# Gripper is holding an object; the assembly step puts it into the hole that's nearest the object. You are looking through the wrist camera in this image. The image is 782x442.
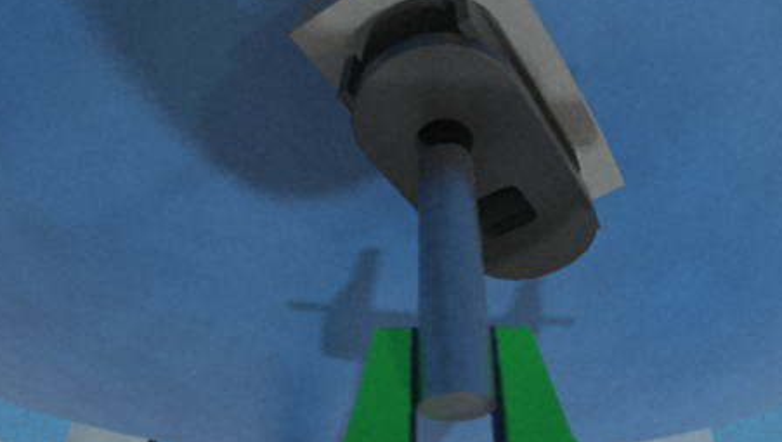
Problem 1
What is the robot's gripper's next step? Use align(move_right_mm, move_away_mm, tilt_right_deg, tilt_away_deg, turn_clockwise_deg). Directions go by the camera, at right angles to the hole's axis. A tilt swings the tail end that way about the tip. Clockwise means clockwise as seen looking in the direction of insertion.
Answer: align(0.0, 0.0, 0, 0, 0)
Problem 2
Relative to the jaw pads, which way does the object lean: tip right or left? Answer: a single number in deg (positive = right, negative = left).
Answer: 0
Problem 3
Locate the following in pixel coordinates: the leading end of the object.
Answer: [445, 164]
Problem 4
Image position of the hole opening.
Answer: [444, 142]
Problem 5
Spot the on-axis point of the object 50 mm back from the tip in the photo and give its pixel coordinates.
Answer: [455, 377]
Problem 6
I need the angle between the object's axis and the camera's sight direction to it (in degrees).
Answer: 41 degrees
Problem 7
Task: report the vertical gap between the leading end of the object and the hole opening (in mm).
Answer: 7.7 mm
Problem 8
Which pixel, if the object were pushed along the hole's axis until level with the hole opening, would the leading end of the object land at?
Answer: [444, 142]
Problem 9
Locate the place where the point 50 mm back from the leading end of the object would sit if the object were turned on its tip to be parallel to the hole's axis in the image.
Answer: [455, 376]
